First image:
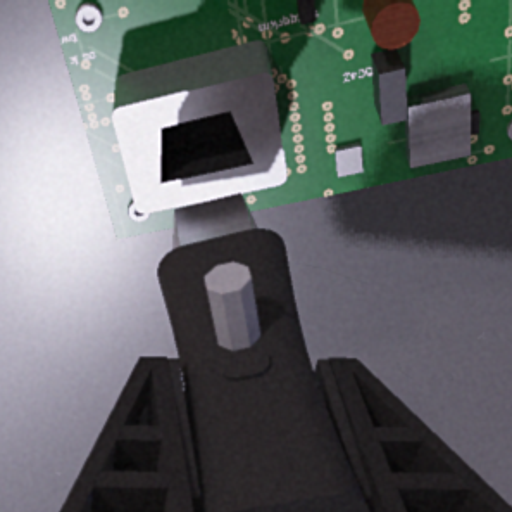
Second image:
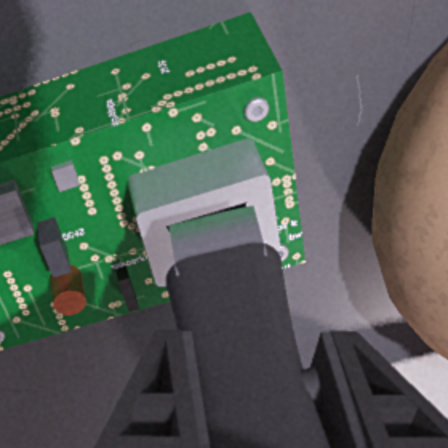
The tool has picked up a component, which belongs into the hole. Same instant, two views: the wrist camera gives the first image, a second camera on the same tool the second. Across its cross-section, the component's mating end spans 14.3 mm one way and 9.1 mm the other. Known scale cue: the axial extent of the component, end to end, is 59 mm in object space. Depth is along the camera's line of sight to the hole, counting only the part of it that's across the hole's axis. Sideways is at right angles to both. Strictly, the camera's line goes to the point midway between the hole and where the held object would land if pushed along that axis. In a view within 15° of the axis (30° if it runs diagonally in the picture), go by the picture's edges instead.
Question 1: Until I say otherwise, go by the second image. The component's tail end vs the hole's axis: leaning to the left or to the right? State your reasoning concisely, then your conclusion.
Leading end at (214, 235)
30 mm back along its center line: (240, 357)
If it were straight, that would be at (258, 361)
The difference has a component of 15.5 px to the left
At about 6.92 px/mm, that's 15.5 / 6.92 = 2.2 mm
Its tail end leans asin(2.2 / 30) = 4° that way, so its leading end points to the right
Final answer: left
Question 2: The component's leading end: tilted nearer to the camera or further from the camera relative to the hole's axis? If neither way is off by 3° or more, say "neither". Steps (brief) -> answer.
Leading end at (214, 235)
30 mm back along its center line: (240, 357)
If it were straight, that would be at (258, 361)
The difference has a component of 8.7 px nearer to the camera
At about 4.39 px/mm, that's 8.7 / 4.39 = 2.0 mm
Its tail end leans asin(2.0 / 30) = 4° that way, so its leading end points further from the camera
Final answer: further
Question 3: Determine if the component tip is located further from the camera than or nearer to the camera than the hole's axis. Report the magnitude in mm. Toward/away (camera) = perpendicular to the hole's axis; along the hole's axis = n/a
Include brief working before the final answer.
The second image: leading end at (214, 235), hole at (210, 234)
The first image: leading end at (211, 223), hole at (200, 147)
Let g be the gap along the axis, d the offset away from the second image's camera, and s the offset to the right in the second image
s ≈ 0.7 mm
In the second image it looks 0.5 mm out along the axis: 0.66 g + 0.75 d = 0.5
In the first image it looks 11.4 mm out along the axis: 0.48 g - 0.86 d + 0.17 s = 11.4
Solving: g = 9.6 mm, d = -7.8 mm
Final answer: nearer, 7.8 mm
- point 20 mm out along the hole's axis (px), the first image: (205, 217)
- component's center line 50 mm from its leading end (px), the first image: (268, 470)
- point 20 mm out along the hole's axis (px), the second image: (235, 307)
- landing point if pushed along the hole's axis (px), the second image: (203, 201)
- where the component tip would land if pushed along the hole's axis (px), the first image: (209, 190)
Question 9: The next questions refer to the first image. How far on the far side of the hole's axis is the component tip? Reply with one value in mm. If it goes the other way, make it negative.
7.8
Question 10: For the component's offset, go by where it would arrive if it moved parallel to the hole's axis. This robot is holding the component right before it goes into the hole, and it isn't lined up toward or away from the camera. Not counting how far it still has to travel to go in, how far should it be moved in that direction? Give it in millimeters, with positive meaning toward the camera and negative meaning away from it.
+7.8 mm
